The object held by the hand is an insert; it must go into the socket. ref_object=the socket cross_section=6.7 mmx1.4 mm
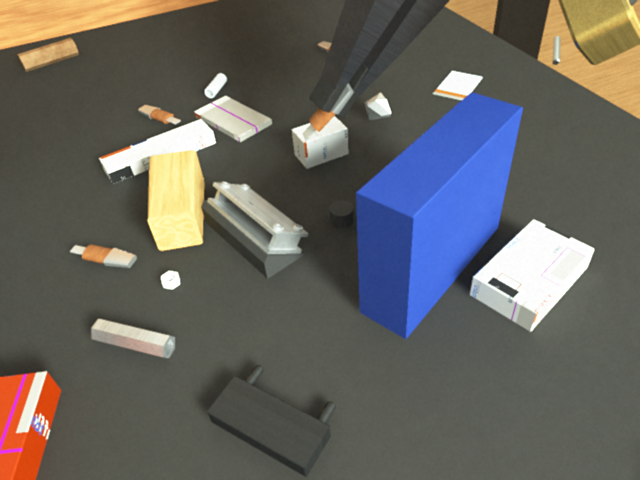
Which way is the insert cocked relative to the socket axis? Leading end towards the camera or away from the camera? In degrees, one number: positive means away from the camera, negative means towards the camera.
20

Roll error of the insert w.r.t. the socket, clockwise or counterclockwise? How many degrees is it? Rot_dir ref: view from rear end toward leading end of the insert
Can't tell exactly from this view: probably between 29° clockwise and 19° counterclockwise. I'd look again from closer, or from another side.

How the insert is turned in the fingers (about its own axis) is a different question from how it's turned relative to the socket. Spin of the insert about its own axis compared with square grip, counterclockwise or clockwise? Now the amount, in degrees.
Unclear from this view: somewhere between 10° clockwise and 38° counterclockwise. A closer look or another angle would help.

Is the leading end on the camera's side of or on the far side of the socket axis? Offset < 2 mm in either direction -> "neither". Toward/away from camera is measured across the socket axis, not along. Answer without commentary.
Far side

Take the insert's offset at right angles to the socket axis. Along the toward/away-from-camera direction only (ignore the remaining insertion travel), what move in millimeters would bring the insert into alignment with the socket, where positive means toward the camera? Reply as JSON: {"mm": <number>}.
{"mm": 18.8}

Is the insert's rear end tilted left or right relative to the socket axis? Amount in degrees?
Right, 17°
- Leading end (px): (304,137)
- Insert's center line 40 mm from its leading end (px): (342,93)
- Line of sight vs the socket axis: 72°
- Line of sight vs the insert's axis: 62°
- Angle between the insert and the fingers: 16°
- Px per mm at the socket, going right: 1.6

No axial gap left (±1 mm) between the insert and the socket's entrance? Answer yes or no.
No
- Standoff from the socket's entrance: 48.8 mm
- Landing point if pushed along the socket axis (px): (277,204)
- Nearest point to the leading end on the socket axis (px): (276,131)
